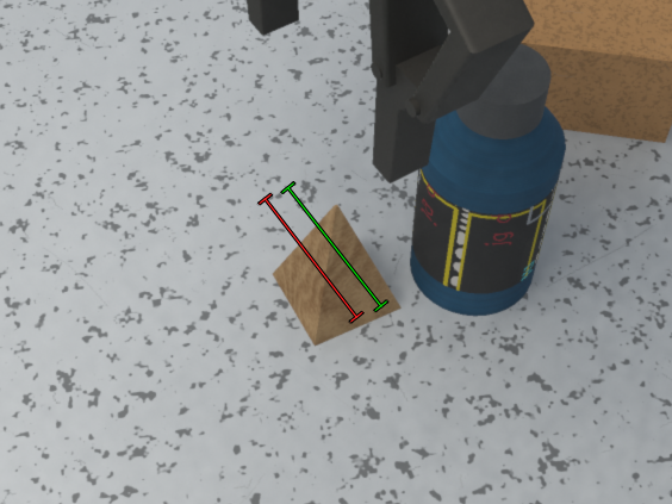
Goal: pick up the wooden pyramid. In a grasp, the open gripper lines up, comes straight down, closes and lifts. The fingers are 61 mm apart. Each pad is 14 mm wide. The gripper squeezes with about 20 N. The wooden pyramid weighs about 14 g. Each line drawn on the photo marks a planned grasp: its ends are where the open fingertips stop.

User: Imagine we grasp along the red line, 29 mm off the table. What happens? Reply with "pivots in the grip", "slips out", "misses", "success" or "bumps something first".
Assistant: success
